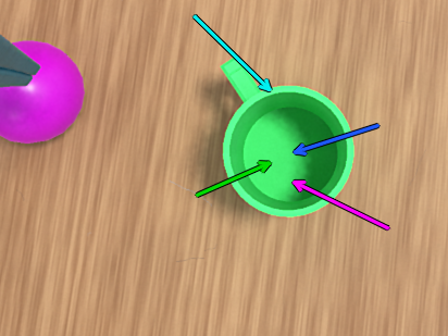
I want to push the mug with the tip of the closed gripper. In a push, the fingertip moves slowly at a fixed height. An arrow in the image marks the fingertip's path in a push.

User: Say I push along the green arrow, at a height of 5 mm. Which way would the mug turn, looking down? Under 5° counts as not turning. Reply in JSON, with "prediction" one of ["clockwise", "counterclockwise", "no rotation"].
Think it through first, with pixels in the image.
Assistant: The push goes from [197, 194] to [269, 163].
In the image, it goes mostly right.
The center of mass is at [284, 144].
The push's line passes below the center of mass.
Pushing right, below the center of mass, turns it counterclockwise.
Answer: {"prediction": "counterclockwise"}
